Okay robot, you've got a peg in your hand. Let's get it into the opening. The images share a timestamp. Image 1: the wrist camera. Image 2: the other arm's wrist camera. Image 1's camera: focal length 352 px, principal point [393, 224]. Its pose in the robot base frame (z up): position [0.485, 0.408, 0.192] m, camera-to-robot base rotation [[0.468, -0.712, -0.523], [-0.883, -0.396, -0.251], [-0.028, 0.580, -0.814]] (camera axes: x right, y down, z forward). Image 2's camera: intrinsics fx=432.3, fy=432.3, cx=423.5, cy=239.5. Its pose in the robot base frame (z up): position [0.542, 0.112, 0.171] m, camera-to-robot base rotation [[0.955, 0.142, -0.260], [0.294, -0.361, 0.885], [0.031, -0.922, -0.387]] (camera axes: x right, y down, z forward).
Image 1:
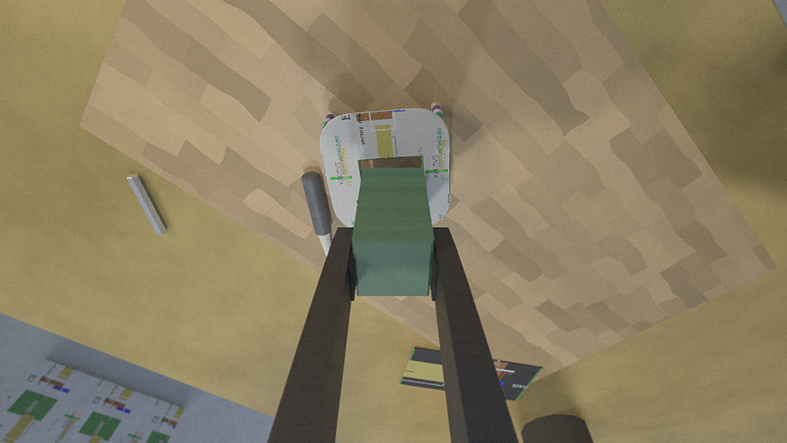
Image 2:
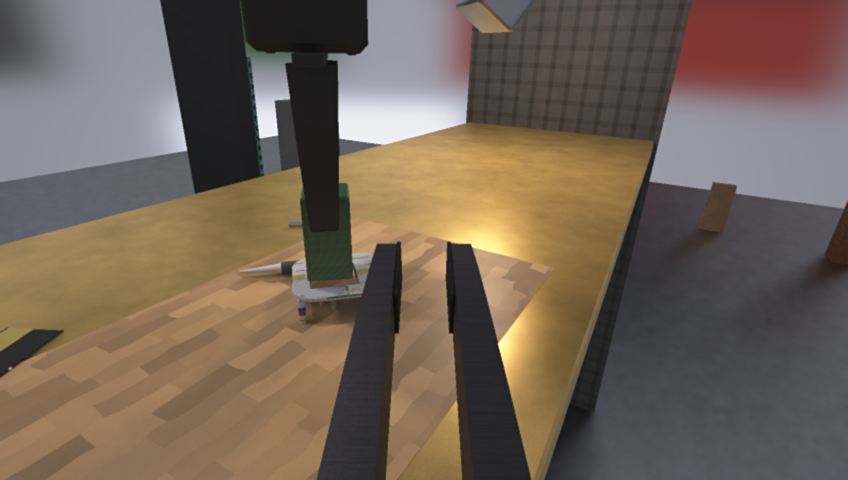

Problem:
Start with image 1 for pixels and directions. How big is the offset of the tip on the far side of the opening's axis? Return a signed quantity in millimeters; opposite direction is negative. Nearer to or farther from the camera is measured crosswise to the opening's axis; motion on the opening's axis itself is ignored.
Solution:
+1.4
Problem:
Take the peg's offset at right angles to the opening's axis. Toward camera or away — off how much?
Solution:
1.4 mm away from the camera.
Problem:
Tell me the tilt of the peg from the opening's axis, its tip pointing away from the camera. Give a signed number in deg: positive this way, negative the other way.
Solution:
-0.5
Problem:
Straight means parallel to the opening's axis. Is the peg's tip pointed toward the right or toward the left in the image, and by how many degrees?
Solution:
Toward the left, 1.6°
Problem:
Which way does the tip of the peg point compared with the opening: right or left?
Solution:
Left
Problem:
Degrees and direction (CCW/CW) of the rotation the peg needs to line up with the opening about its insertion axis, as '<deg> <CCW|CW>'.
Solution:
5.3 CCW
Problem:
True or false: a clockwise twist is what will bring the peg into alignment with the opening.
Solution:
False
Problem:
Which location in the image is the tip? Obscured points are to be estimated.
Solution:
[393, 192]
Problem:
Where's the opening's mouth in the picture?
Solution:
[393, 186]
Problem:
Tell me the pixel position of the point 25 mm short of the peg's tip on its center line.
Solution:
[393, 218]
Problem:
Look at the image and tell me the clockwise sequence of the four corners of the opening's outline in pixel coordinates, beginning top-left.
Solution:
[359, 161], [421, 156], [424, 209], [367, 212]
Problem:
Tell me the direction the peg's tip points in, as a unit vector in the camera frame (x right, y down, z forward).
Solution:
[0.00, -0.59, 0.81]
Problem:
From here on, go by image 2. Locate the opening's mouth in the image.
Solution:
[333, 275]
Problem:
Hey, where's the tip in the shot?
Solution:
[330, 270]
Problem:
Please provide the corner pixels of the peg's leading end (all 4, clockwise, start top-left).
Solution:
[311, 262], [350, 260], [351, 278], [309, 281]
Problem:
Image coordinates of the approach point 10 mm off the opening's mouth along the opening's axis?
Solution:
[332, 263]
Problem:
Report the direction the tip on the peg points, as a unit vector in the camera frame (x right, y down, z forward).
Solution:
[-0.03, 0.91, 0.41]
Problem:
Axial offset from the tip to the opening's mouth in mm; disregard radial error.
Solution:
4.3 mm
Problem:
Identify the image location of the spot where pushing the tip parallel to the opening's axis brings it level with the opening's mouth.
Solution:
[331, 275]
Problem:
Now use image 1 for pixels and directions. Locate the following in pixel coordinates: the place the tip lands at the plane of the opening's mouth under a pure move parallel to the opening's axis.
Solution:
[393, 188]
